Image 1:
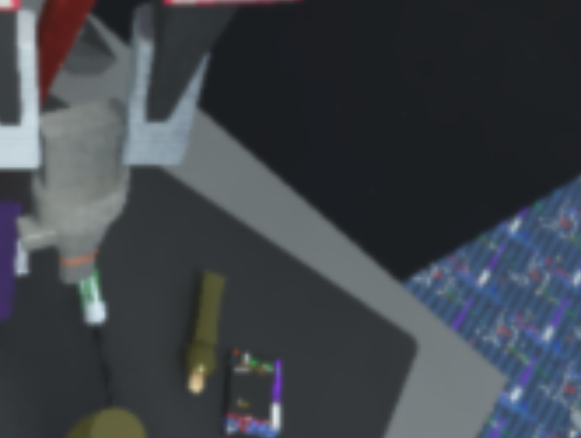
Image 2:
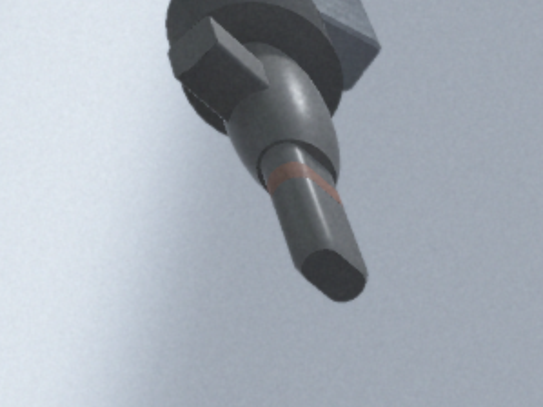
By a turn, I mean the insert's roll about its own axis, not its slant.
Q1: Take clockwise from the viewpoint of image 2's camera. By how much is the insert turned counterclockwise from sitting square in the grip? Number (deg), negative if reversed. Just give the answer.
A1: -13.8
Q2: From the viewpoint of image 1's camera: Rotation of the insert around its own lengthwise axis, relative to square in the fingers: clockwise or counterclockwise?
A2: counterclockwise
